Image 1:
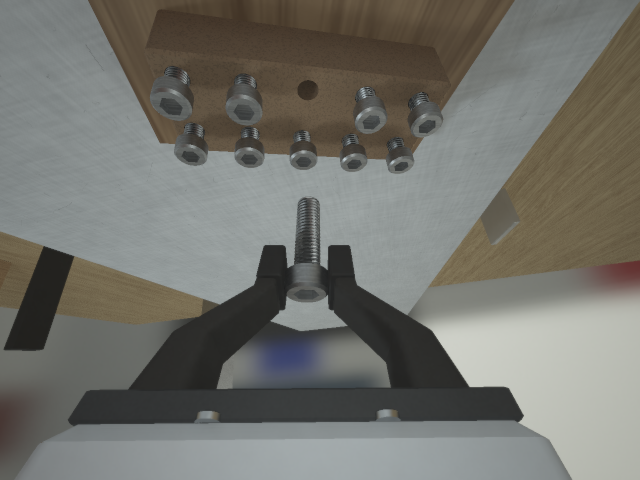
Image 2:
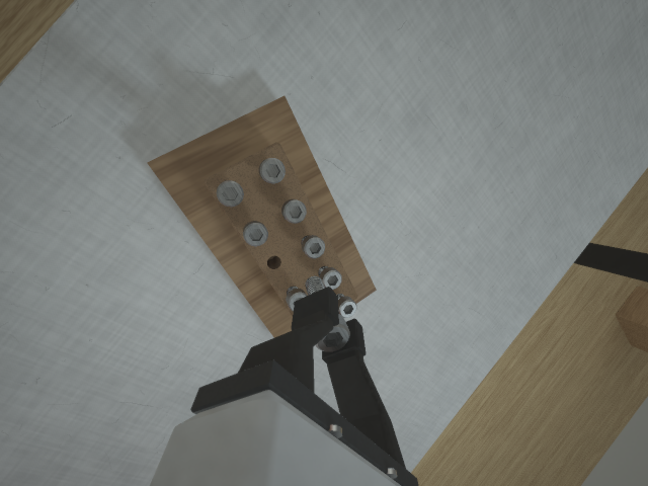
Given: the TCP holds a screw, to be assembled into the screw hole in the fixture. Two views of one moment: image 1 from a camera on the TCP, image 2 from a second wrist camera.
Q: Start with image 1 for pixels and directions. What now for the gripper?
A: Swing the screw's tail end 4 degrees right and 11 degrees farther from the camera, pivoting on its tip. Move the screw 4.3 mm right and 12.7 mm closer to the camera. Then guide it straight in.
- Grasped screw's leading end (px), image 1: x=308, y=203
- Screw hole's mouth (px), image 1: x=307, y=90
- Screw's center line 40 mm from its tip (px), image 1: x=306, y=286
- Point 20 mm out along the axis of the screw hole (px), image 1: x=310, y=119
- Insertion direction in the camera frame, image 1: [-0.09, -0.90, 0.42]
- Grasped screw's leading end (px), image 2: x=313, y=283
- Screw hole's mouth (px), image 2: x=274, y=262
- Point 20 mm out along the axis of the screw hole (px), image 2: x=279, y=271
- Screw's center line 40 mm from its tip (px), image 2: x=331, y=334
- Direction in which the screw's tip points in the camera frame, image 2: [-0.22, -0.41, 0.88]
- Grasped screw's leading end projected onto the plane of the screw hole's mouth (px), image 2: x=290, y=255
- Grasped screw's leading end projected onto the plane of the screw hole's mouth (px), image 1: x=301, y=113

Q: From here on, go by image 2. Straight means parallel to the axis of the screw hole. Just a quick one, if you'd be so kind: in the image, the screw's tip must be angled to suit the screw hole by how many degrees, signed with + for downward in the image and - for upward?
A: +10°

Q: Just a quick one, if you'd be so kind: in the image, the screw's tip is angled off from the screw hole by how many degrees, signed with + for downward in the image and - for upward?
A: -10°
